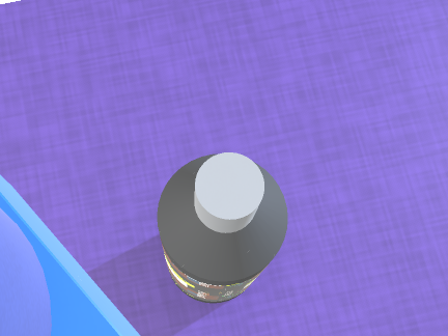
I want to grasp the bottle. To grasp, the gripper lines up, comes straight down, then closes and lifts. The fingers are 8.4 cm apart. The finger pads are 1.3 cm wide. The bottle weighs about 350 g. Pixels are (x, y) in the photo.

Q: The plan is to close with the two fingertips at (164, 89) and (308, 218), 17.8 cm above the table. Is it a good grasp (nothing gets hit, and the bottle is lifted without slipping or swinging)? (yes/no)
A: no
